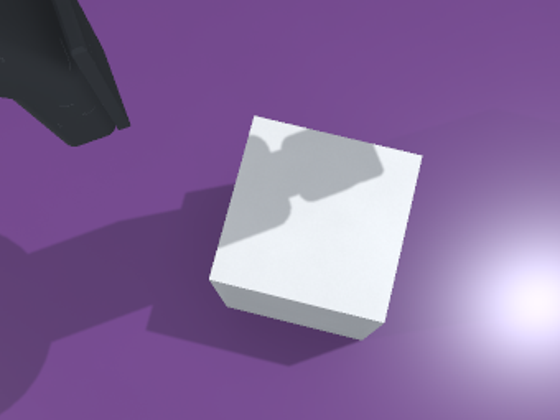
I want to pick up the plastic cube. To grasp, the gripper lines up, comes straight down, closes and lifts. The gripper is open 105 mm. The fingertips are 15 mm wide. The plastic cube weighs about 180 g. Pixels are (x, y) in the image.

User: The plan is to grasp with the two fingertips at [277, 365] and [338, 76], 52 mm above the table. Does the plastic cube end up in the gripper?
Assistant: Yes.
